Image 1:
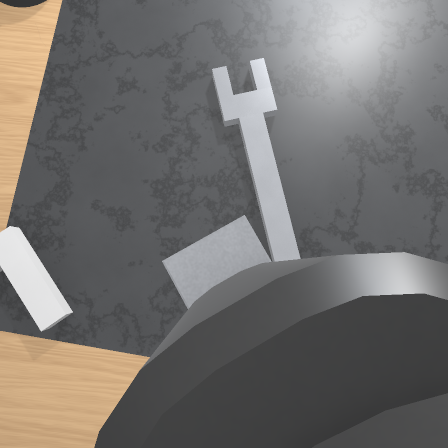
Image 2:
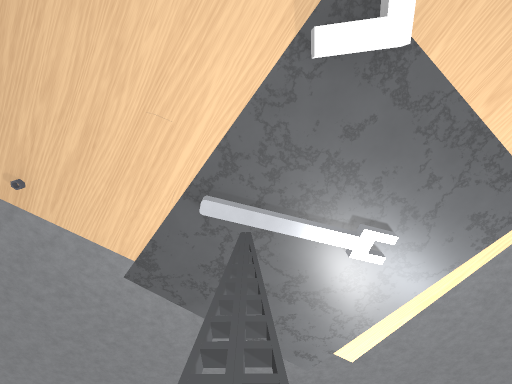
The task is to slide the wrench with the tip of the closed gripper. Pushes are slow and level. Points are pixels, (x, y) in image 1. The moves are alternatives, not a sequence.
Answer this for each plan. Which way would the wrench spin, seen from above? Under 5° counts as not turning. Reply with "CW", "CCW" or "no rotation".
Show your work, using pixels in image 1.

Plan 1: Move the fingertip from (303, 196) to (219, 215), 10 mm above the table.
Center of mass: (268, 190)
Looking along the push, its line passes 13 mm left of the center of mass.
Pushing on the left turns it clockwise.
Answer: CW

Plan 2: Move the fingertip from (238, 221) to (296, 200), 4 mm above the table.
Center of mass: (268, 190)
Looking along the push, its line passes 18 mm right of the center of mass.
Pushing on the right turns it counterclockwise.
Answer: CCW

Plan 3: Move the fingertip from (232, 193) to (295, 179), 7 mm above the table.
Center of mass: (268, 190)
Looking along the push, its line passes 5 mm left of the center of mass.
Pushing on the left turns it clockwise.
Answer: CW

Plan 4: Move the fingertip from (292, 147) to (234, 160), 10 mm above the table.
Center of mass: (268, 190)
Looking along the push, its line passes 37 mm right of the center of mass.
Pushing on the right turns it counterclockwise.
Answer: CCW

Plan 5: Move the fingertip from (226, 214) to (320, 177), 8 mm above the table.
Center of mass: (268, 190)
Looking along the push, its line passes 7 mm right of the center of mass.
Pushing on the right turns it counterclockwise.
Answer: CCW

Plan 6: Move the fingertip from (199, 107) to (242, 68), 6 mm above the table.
Center of mass: (268, 190)
Looking along the push, its line passes 108 mm left of the center of mass.
Pushing on the left turns it clockwise.
Answer: CW
